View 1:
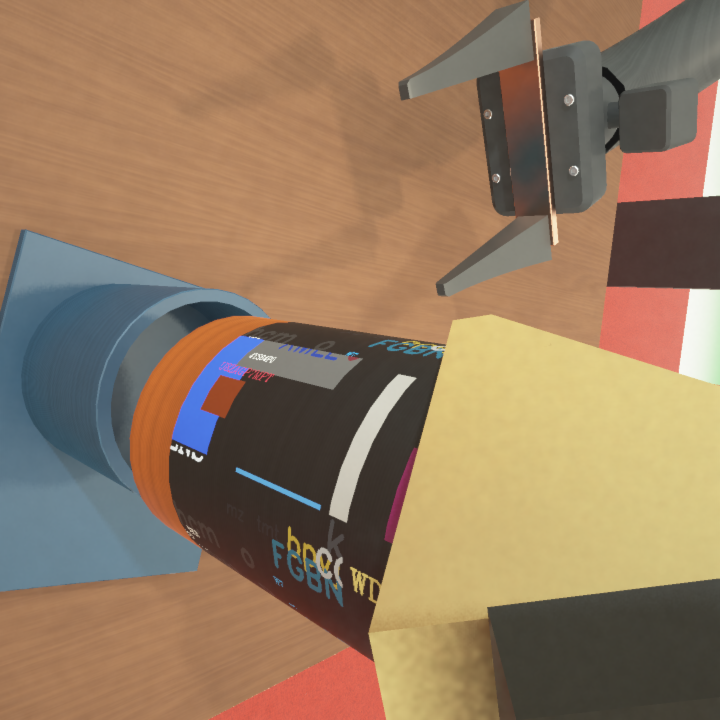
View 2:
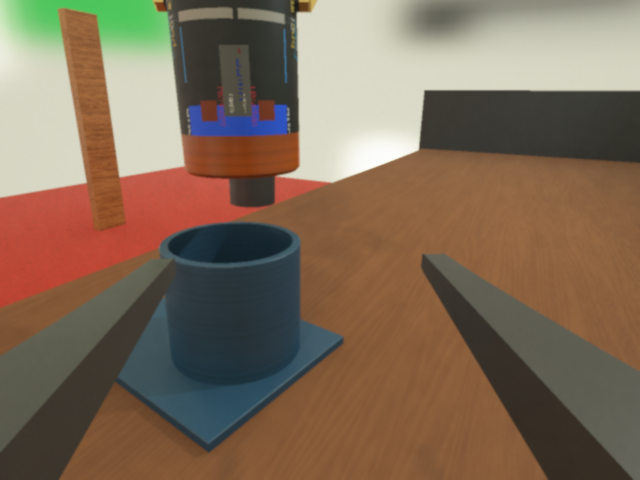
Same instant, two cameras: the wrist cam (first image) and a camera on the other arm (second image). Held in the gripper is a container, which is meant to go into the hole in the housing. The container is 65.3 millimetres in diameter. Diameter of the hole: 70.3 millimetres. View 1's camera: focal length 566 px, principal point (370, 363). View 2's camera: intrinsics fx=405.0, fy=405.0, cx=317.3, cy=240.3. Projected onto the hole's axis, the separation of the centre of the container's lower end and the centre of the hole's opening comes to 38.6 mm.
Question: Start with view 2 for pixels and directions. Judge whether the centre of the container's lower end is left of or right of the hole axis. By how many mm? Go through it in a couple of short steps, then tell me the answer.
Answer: Leading end at (243, 169), hole at (232, 240)
Gap along the axis ≈ 38.6 mm
Pushed straight in, it lands at (246, 233)
Its miss has a component of 14.8 px right
Scale that way ≈ 1.71 px/mm
Offset = 14.8 / 1.71 = 8.7 mm
Answer: 8.7 mm right
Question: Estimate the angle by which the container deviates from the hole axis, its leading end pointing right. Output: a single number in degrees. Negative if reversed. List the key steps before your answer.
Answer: Leading end at (243, 169)
50 mm back along its center line: (237, 77)
If it were straight, that would be at (240, 77)
The difference has a component of 2.3 px left
At about 1.88 px/mm, that's 2.3 / 1.88 = 1.2 mm
Its back end leans asin(1.2 / 50) = 1° that way, so its leading end points right
Answer: 1
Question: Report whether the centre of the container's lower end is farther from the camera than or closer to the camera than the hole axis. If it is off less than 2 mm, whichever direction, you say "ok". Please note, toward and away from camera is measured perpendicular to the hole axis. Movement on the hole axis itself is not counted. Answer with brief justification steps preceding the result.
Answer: View 2: leading end at (243, 169), hole at (232, 240)
View 1: leading end at (235, 426), hole at (209, 399)
Let g be the gap along the axis, d the offset away from view 2's camera, and s the offset to the right in view 2
s ≈ 8.6 mm
In view 2 it looks 40.6 mm out along the axis: 0.95 g + 0.32 d - 0.01 s = 40.6
In view 1 it looks 5.3 mm across the axis (down is positive): 0.8 d - 0.59 s = 5.3
Solving: g = 38.5 mm, d = 13.0 mm
Answer: Farther
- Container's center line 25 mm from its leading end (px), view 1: (290, 446)
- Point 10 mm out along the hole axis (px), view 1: (225, 404)
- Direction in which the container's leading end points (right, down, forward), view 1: [-0.74, -0.14, 0.66]
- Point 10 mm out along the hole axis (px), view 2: (231, 223)
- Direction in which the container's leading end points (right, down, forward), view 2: [0.01, 0.95, 0.32]
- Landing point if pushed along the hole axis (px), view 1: (169, 404)
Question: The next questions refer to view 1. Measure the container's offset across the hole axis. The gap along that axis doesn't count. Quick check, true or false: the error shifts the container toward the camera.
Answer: True
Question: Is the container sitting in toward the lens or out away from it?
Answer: in
